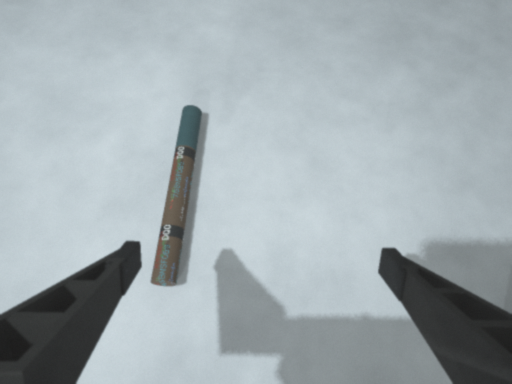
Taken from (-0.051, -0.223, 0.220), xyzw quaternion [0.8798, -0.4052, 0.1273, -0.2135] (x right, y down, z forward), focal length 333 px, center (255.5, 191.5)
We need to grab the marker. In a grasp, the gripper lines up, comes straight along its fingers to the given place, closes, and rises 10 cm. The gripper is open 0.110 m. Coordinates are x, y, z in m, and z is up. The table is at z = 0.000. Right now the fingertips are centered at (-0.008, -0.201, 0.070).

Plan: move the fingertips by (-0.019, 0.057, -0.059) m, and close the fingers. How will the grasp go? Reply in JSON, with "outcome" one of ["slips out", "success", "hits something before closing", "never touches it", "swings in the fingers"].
{"outcome": "success"}

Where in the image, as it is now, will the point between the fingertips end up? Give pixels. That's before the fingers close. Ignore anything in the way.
(168, 251)
